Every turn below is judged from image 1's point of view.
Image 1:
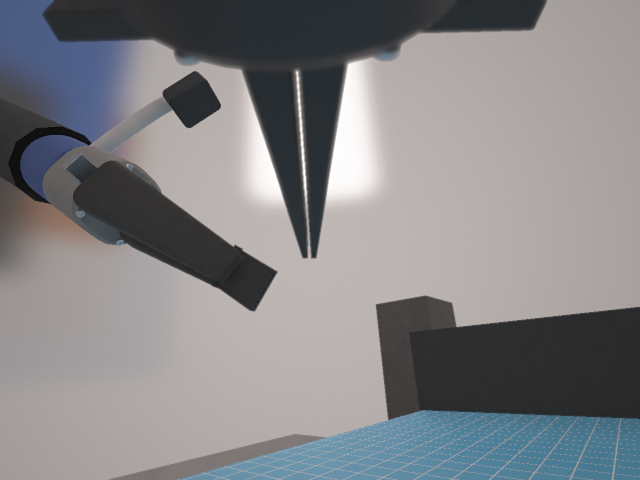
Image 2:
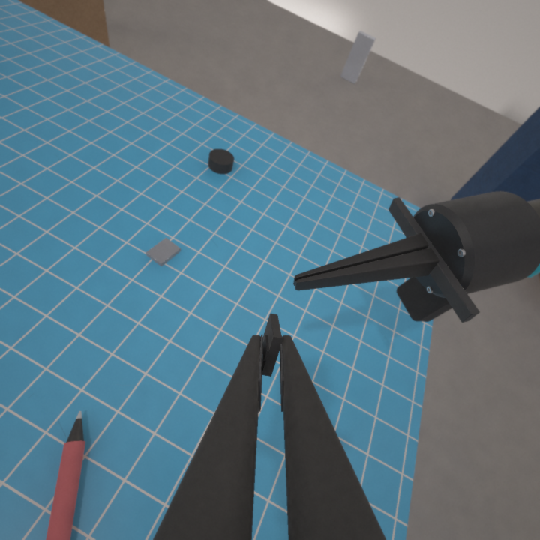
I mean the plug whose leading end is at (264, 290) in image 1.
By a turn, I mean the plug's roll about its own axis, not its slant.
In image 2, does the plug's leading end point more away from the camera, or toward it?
away
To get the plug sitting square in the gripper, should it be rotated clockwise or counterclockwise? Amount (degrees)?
clockwise, 15°
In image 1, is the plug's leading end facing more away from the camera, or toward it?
toward
